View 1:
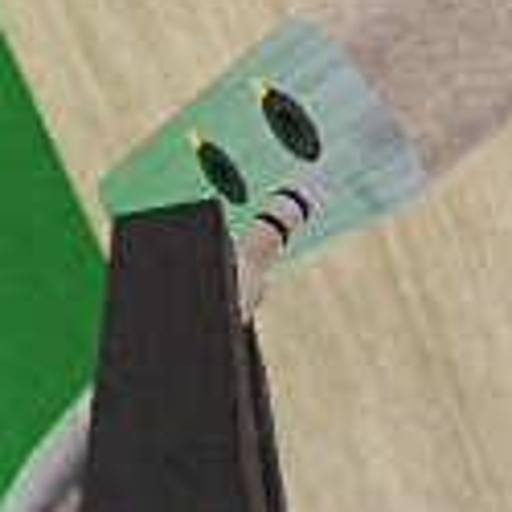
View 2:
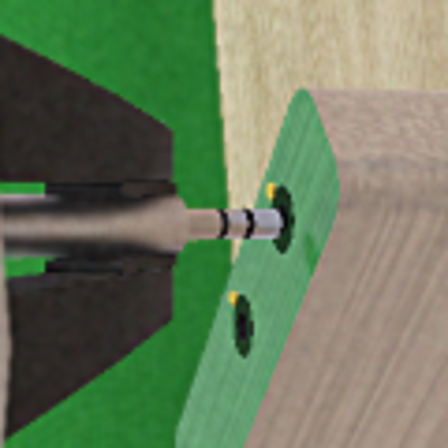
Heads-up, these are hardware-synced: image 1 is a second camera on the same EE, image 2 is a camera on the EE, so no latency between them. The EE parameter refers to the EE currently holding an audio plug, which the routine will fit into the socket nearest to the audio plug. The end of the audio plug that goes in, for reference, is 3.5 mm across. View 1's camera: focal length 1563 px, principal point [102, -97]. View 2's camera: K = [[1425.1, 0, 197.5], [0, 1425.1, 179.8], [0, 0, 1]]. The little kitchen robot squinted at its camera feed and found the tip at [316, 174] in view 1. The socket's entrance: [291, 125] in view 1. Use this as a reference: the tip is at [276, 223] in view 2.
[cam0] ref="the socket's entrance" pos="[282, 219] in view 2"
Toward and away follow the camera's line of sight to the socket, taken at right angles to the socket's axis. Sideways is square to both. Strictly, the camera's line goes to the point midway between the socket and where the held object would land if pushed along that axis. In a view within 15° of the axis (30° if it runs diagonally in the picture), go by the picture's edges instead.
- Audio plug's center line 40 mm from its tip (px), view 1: [51, 497]
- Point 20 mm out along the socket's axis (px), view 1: [132, 239]
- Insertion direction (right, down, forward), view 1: [0.78, -0.47, 0.42]
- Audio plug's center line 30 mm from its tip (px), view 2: [42, 226]
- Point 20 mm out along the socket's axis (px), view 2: [121, 220]
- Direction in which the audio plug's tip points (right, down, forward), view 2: [0.84, 0.01, 0.54]
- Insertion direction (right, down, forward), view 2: [0.96, 0.00, 0.29]
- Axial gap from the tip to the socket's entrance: 3.3 mm
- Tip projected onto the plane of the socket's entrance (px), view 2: [302, 222]
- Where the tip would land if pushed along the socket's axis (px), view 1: [341, 156]
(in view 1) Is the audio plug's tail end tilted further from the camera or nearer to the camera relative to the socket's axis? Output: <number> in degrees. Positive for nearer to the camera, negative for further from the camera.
11
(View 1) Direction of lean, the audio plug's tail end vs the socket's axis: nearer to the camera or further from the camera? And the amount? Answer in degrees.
Nearer, 11°
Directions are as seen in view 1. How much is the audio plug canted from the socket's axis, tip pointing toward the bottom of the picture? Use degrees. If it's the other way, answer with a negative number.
-11
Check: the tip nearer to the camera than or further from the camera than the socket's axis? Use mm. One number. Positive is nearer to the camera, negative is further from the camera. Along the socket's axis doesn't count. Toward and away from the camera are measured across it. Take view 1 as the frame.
4.7
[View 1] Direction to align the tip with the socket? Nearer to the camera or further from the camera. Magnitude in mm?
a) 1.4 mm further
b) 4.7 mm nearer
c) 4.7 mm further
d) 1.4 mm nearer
c
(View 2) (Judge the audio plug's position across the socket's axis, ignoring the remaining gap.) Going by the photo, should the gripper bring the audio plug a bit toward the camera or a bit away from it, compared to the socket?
A bit away from the camera, 6.9 mm.
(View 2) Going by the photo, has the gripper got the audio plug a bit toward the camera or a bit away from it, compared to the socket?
A bit toward the camera, 6.9 mm.
